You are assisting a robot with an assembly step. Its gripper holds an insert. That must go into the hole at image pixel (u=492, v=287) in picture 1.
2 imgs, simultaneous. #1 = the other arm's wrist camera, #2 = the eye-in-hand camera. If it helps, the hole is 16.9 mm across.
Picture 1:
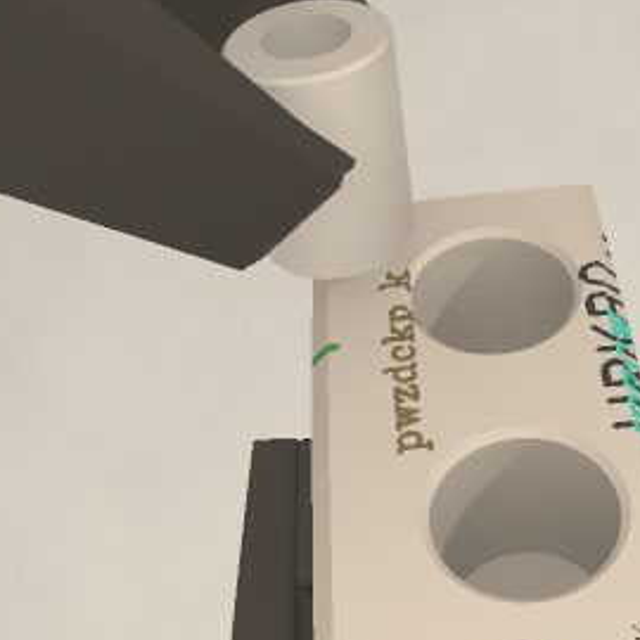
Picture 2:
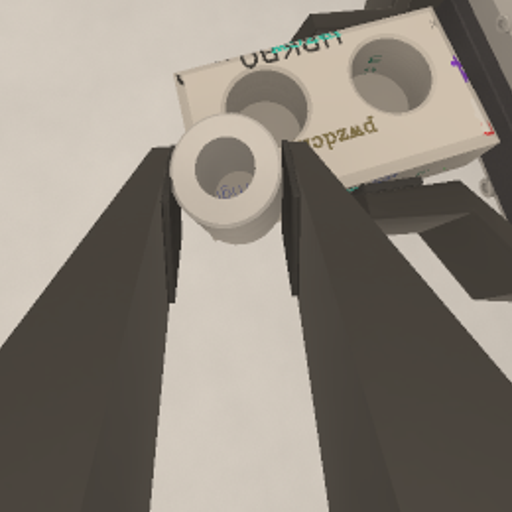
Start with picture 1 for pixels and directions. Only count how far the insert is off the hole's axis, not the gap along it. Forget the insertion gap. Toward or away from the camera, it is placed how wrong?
Too far away from the camera
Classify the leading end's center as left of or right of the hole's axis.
left
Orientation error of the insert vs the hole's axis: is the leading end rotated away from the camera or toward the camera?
toward
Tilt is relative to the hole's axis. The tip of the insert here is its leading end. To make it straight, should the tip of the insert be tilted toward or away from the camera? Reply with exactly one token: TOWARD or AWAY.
AWAY
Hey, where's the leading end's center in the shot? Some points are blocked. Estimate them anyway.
x=338, y=228
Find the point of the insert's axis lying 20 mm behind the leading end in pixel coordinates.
x=311, y=69
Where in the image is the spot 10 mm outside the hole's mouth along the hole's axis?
x=487, y=213
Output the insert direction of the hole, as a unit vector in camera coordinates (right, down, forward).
[0.09, 0.63, 0.77]
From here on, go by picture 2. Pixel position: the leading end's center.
x=239, y=195
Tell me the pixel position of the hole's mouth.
x=266, y=107
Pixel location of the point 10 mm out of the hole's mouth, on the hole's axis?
x=266, y=89
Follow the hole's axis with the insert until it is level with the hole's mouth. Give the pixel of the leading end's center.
x=239, y=197
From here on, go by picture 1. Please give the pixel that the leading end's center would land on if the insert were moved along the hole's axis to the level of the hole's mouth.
x=341, y=240
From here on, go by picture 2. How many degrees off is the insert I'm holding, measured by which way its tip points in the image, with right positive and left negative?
2.8°
